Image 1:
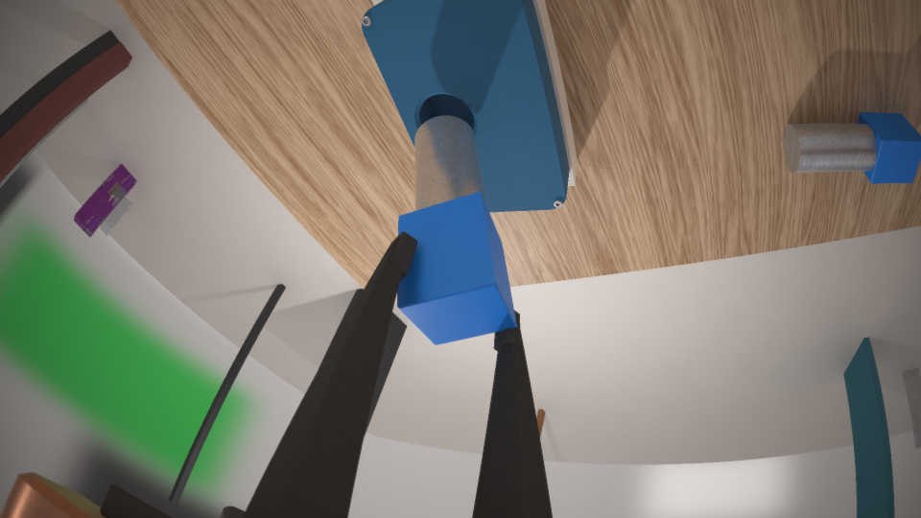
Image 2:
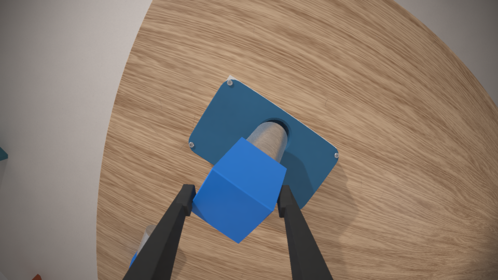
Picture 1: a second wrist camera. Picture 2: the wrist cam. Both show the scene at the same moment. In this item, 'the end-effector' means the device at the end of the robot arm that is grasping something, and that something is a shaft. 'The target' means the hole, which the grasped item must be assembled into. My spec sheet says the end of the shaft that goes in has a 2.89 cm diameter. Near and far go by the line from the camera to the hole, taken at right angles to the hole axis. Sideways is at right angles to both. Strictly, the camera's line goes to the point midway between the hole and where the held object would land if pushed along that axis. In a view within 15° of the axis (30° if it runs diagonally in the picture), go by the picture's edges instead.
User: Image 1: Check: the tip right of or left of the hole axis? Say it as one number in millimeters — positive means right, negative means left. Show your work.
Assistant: Tip at (444, 140), hole at (445, 121)
Gap along the axis ≈ 12.8 mm
Pushed straight in, it lands at (452, 126)
Its miss has a component of 8.7 px right
Scale that way ≈ 1.97 px/mm
Offset = 8.7 / 1.97 = 4.4 mm
Answer: +4.4
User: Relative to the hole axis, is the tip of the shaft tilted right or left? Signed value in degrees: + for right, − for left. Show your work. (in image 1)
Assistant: Tip at (444, 140)
50 mm back along its center line: (451, 215)
If it were straight, that would be at (408, 209)
The difference has a component of 40.9 px right
At about 2.51 px/mm, that's 40.9 / 2.51 = 16.3 mm
Its rear end leans asin(16.3 / 50) = 19° that way, so its tip points left
Answer: -19
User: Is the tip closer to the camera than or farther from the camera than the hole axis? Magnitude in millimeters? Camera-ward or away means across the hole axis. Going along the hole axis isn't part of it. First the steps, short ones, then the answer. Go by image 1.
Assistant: Tip at (444, 140), hole at (445, 121)
Gap along the axis ≈ 12.8 mm
Pushed straight in, it lands at (452, 126)
Its miss has a component of 1.7 px farther from the camera
Scale that way ≈ 1.59 px/mm
Offset = 1.7 / 1.59 = 1.1 mm
Answer: Farther, 1.1 mm
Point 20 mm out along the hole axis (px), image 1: (432, 142)
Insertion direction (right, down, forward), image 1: [0.26, -0.75, 0.61]
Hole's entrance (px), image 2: (274, 136)
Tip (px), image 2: (270, 138)
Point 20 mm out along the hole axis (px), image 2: (276, 140)
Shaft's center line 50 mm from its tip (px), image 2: (254, 165)
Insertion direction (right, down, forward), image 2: [0.00, -0.18, 0.98]
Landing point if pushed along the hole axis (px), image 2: (268, 136)
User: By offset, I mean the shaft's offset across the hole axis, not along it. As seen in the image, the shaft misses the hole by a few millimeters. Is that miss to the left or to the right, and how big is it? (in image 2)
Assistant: To the left, 4.5 mm
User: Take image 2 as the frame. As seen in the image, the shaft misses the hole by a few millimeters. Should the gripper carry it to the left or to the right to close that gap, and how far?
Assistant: To the right, 4.5 mm
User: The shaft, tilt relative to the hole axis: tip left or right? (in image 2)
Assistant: Right
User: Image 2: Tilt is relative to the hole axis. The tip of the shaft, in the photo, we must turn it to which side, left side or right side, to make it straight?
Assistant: left
